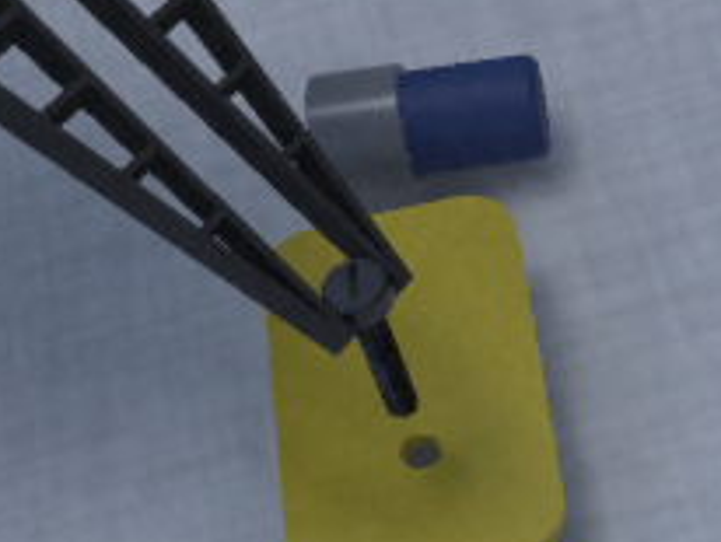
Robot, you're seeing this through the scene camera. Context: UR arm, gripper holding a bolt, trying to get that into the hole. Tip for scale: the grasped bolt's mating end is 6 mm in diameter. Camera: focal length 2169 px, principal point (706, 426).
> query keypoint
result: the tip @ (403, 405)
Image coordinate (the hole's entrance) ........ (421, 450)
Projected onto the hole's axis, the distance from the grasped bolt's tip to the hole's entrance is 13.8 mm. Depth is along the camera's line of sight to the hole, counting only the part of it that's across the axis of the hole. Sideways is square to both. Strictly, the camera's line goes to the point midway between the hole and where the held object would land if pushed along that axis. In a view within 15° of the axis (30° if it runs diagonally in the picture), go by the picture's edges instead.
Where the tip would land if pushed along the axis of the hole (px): (420, 447)

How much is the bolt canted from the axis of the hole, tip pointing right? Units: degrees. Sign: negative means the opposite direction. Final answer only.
0
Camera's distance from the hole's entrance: 39.9 cm
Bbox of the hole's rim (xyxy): [401, 433, 440, 467]
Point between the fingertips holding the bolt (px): (375, 317)
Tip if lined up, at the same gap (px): (404, 408)
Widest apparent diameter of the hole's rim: 41 px
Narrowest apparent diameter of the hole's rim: 33 px
